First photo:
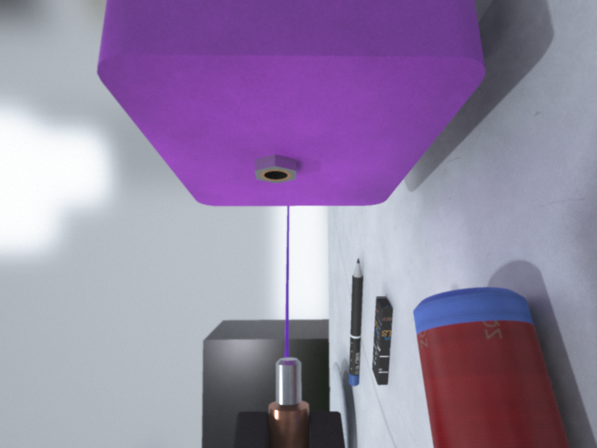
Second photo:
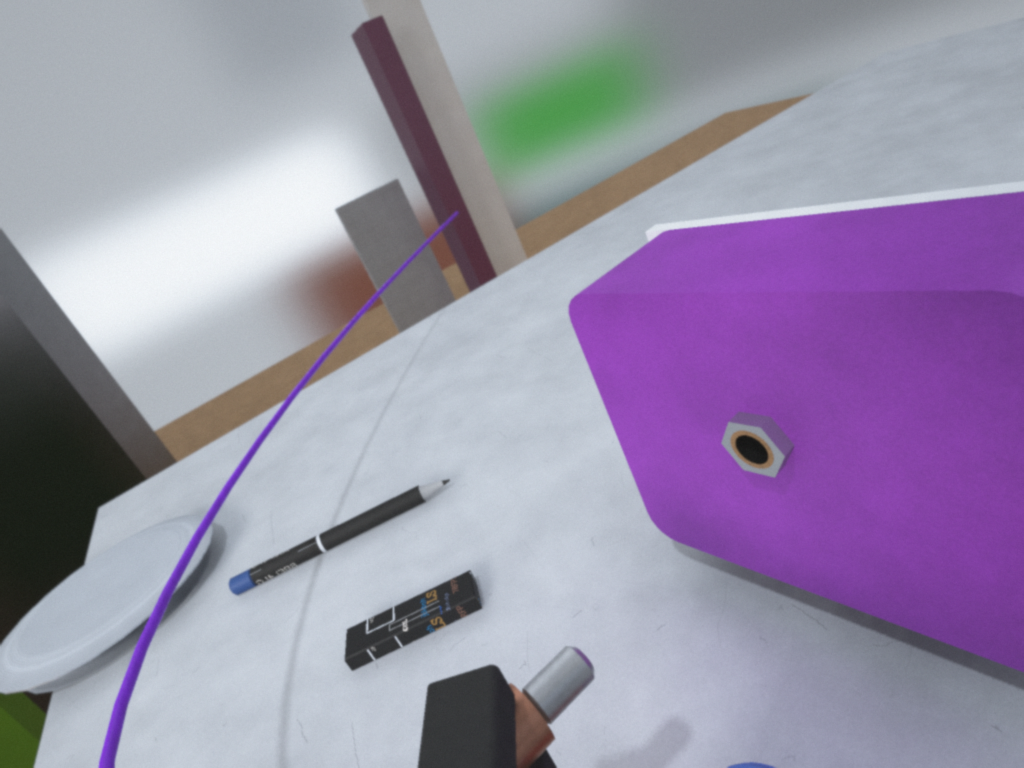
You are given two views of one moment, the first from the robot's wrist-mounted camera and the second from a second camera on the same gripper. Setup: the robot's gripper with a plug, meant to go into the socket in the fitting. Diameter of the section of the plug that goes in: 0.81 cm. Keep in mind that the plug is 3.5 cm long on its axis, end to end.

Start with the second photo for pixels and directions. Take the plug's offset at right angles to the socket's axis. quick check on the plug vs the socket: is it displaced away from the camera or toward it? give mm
away from the camera, 3.3 mm
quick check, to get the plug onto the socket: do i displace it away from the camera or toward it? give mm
toward the camera, 3.3 mm
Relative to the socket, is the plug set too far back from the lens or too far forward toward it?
Too far back from the lens, 3.3 mm.
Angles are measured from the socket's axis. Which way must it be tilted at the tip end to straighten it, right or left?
left
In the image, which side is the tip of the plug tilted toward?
Right
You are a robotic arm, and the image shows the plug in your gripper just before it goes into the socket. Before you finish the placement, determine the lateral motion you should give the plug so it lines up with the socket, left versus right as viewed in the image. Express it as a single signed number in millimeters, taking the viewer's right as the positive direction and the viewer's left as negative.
-2.9 mm
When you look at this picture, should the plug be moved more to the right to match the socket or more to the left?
left
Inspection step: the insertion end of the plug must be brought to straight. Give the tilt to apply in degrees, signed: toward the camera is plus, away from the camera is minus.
-3.0°
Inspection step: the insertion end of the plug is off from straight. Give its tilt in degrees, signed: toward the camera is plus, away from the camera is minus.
3.0°
